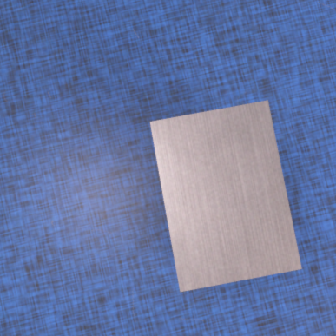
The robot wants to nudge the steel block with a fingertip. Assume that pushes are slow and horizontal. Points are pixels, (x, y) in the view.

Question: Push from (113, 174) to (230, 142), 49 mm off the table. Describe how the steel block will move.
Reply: It slides, and turns clockwise by about 35° (seen from above).
